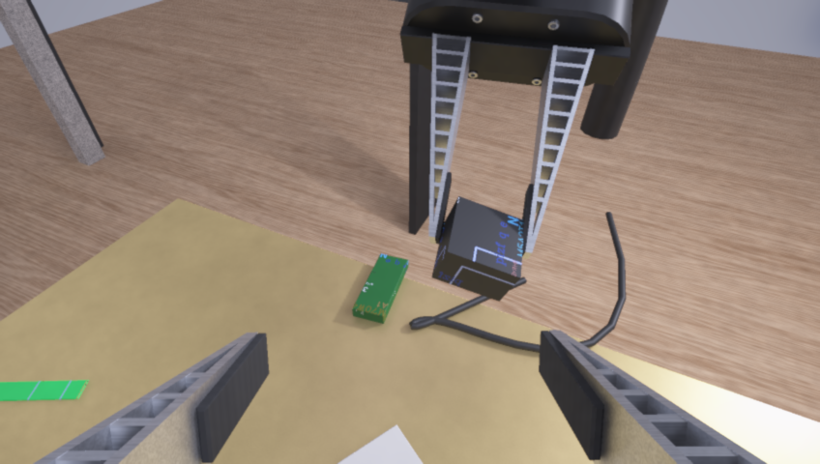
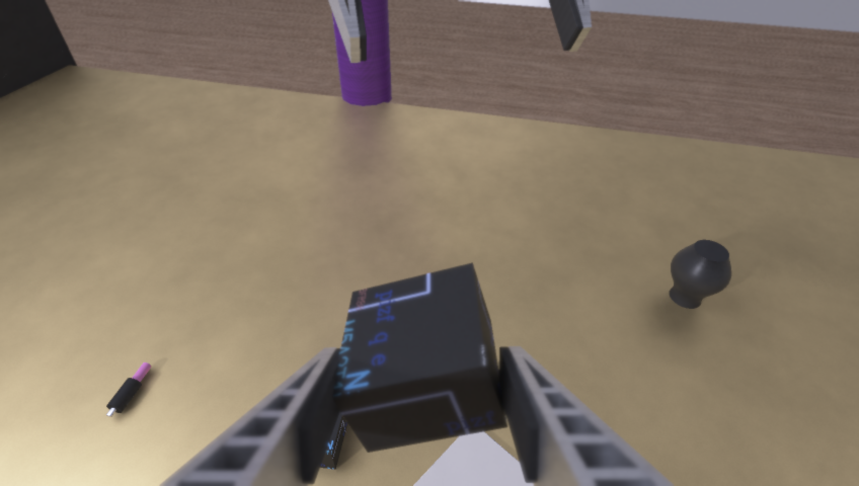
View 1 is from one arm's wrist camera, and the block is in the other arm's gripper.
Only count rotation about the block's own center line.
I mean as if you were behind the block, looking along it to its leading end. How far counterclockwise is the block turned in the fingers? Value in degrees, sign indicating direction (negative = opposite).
16.4

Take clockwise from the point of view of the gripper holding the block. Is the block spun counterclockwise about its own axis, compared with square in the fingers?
Yes

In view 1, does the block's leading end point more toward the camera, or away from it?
Toward
